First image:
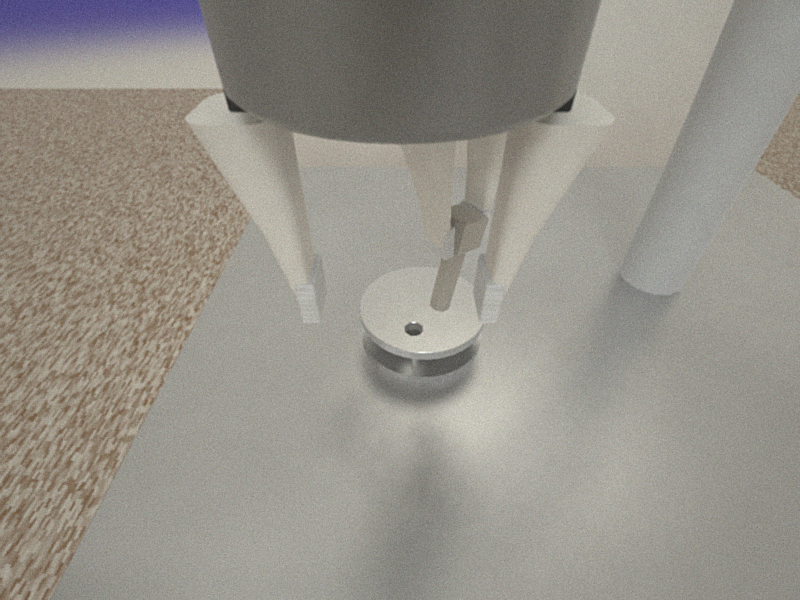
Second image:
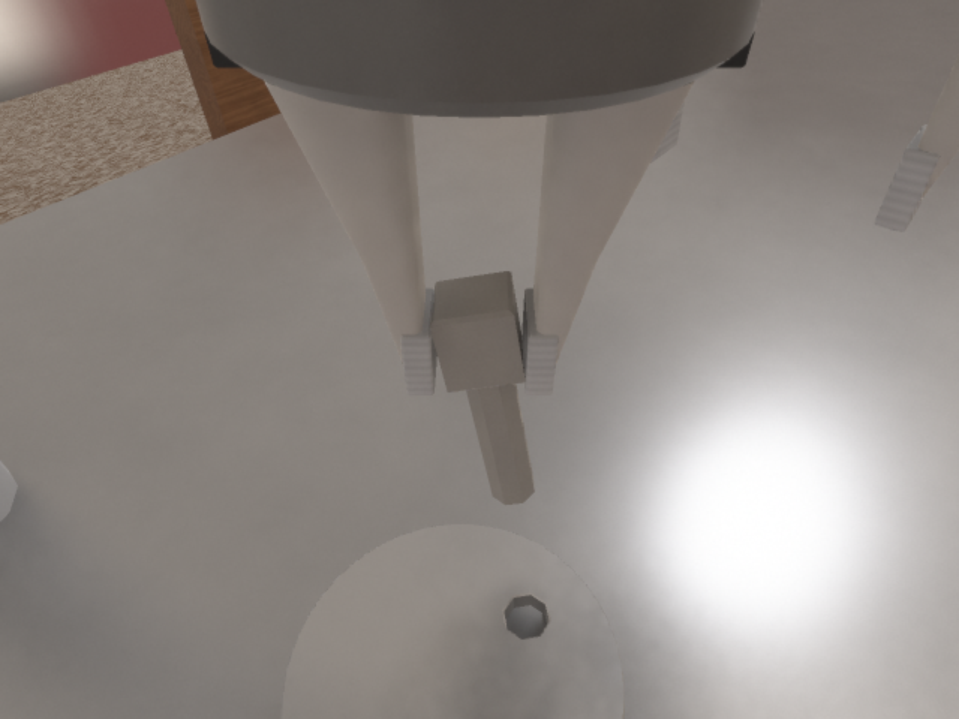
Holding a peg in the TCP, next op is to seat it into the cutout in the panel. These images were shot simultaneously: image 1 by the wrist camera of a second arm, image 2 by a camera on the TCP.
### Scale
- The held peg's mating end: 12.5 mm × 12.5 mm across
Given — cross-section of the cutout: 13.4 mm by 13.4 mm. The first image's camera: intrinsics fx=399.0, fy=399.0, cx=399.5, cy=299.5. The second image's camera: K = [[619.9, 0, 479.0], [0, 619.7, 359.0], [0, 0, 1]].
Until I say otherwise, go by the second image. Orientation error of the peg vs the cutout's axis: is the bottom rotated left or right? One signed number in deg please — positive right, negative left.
7
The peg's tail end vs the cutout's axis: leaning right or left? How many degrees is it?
Left, 7 deg
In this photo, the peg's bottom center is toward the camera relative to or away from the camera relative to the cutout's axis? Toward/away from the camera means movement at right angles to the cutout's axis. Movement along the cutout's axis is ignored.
Away
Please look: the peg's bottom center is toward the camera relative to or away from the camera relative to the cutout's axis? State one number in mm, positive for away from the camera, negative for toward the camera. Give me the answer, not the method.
21.0
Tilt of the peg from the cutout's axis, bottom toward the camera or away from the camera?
Toward
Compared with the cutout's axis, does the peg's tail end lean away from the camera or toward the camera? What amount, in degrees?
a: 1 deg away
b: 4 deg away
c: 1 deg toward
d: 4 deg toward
b
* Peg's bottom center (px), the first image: (439, 305)
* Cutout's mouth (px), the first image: (413, 328)
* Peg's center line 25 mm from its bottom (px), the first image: (447, 275)
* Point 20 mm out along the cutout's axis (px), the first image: (414, 309)
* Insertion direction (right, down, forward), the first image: [0.00, 0.74, 0.67]
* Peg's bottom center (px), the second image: (513, 488)
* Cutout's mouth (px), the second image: (526, 615)
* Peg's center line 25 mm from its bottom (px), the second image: (500, 428)
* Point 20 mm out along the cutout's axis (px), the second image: (526, 583)
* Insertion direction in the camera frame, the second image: [0.05, 0.74, 0.67]
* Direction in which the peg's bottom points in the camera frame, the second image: [0.17, 0.78, 0.60]
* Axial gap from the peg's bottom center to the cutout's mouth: 37.6 mm
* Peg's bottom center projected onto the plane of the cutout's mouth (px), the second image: (514, 555)
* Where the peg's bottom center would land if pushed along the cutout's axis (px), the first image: (435, 343)
